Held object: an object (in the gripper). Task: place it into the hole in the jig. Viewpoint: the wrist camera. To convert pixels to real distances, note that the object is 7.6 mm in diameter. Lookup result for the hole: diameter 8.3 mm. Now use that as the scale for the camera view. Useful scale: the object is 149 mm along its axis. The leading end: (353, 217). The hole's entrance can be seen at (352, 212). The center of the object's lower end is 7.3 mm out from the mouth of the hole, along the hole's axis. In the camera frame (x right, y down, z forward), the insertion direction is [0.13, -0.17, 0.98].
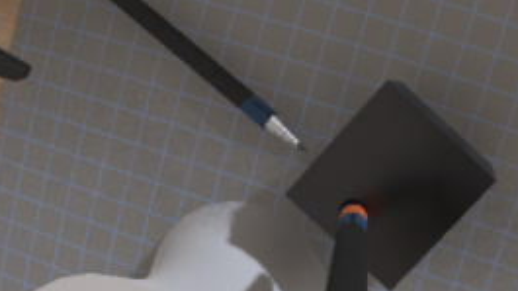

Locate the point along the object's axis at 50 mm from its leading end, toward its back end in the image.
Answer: (350, 250)

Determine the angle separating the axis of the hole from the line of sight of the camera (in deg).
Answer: 12°

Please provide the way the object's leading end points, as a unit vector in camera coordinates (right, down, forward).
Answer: [0.00, -0.17, 0.99]

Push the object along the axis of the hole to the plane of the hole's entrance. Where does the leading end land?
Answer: (357, 213)

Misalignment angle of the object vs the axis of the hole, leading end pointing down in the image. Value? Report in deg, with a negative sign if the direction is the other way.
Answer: 0

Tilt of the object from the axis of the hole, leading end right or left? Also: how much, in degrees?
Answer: Left, 8°

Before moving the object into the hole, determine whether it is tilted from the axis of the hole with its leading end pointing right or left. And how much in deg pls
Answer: Left, 8°
